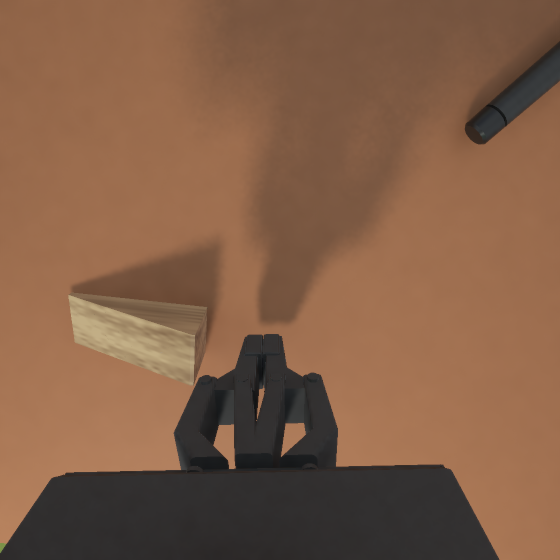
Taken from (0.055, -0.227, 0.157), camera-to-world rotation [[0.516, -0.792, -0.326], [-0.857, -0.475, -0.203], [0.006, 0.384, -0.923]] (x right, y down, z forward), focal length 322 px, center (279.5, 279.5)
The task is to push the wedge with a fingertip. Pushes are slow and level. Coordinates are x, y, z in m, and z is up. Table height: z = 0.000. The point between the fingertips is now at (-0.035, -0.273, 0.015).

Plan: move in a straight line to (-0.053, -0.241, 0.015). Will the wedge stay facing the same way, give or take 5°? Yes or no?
Yes
